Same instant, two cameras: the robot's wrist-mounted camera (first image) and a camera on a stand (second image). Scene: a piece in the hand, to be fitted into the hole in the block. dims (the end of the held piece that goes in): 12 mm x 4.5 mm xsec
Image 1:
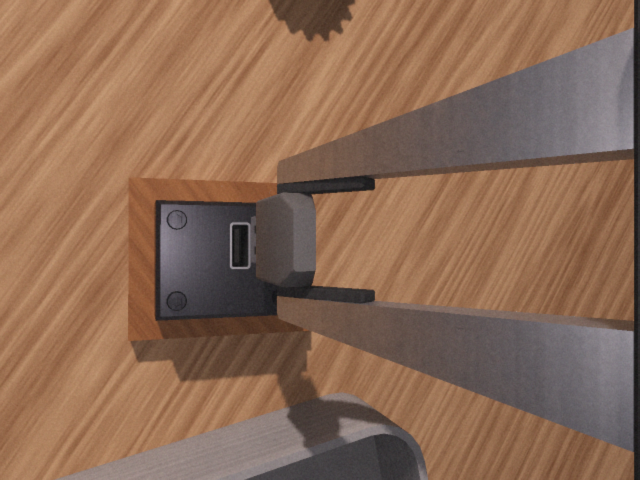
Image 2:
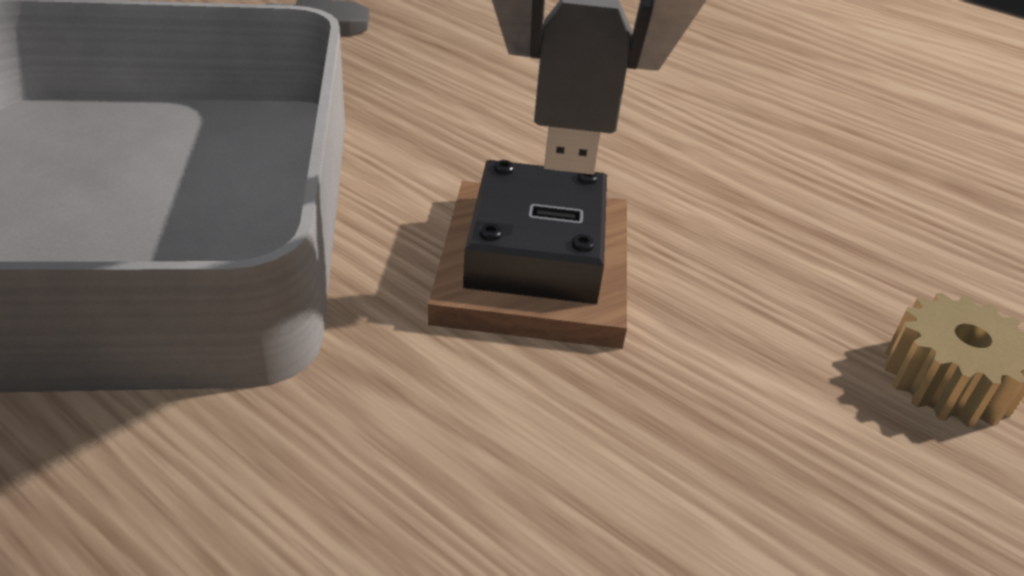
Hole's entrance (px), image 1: (240, 245)
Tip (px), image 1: (259, 239)
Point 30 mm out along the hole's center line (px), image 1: (263, 247)
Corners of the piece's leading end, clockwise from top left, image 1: (250, 217), (267, 217), (267, 262), (250, 262)
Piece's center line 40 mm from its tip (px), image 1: (304, 239)
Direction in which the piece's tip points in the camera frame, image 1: [-0.33, 0.00, 0.95]
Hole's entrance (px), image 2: (556, 213)
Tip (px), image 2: (569, 167)
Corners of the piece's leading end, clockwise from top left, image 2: (544, 159), (594, 165), (594, 175), (543, 169)
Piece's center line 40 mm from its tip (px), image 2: (591, 3)
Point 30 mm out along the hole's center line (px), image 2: (569, 106)
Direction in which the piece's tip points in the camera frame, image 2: [-0.07, 0.76, 0.64]
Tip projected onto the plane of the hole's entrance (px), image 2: (562, 219)
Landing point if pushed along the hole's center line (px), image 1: (247, 239)
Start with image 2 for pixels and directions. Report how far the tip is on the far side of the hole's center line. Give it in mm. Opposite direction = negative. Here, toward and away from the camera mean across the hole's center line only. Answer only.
-2.2
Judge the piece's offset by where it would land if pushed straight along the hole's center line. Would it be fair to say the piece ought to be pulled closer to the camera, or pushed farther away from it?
pushed
